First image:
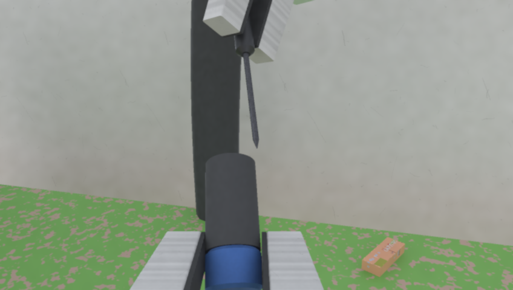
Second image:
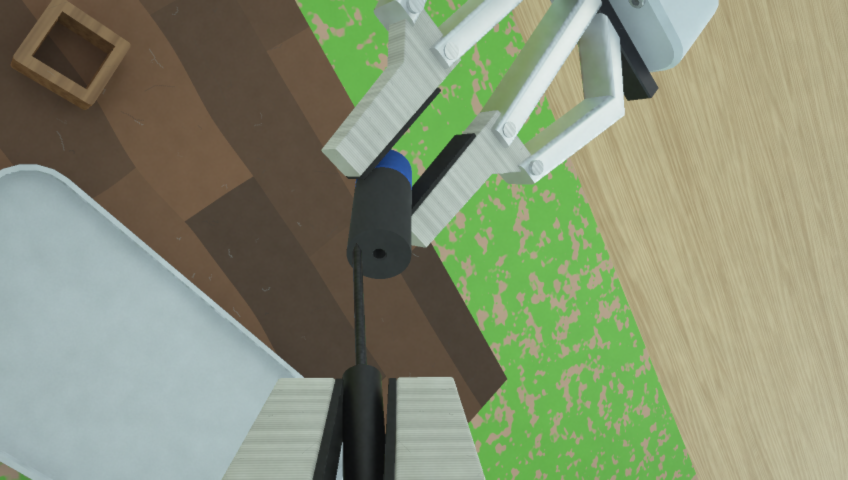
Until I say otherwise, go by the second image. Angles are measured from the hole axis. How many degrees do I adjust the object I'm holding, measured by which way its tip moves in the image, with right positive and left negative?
5°
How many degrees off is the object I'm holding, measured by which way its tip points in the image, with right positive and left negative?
-5°
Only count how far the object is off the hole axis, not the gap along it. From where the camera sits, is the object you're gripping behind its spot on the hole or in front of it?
In front
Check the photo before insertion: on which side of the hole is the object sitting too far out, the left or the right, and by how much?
The left, 5 mm
